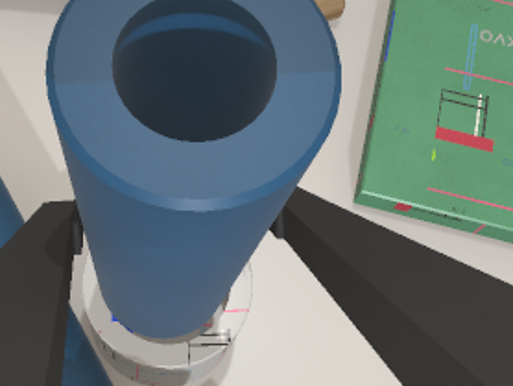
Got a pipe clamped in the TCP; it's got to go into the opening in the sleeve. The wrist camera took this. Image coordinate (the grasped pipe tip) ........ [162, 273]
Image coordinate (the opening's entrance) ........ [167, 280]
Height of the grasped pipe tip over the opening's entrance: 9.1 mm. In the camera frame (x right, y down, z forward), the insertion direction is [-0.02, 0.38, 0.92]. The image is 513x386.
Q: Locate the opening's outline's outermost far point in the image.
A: [174, 221]
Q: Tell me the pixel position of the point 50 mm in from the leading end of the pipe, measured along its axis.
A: [170, 221]
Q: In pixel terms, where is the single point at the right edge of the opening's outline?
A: [230, 288]
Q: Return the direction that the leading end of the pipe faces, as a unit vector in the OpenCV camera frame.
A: [-0.02, 0.30, 0.95]
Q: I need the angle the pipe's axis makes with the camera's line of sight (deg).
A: 11°
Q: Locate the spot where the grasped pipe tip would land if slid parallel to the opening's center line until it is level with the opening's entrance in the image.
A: [161, 283]
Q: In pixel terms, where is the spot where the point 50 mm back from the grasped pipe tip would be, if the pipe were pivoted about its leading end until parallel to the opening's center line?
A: [170, 199]
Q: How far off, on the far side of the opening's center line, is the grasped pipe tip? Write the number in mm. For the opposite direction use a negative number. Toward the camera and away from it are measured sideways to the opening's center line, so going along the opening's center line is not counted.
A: -0.8
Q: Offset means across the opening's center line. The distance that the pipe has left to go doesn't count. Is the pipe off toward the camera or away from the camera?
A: toward the camera
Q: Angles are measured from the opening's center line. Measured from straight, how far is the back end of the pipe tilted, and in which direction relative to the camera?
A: 5°, toward the camera
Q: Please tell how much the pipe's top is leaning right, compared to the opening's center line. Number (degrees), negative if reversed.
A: 1
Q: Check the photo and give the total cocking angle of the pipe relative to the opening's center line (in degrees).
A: 5°
